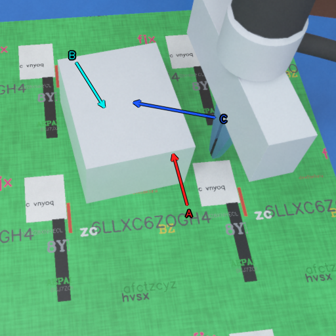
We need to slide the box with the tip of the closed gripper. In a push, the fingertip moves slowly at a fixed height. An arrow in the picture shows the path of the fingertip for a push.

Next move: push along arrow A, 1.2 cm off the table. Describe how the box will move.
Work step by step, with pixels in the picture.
The push goes from (187, 204) to (173, 154).
In the picture, it goes mostly up.
The center of mass is at (121, 122). Projected to the push's height, it's at (120, 133).
The push's line passes right of the center of mass.
Pushing up, right of the center of mass, turns it counterclockwise.
Answer: It slides, and turns counterclockwise by about 20° (seen from above).
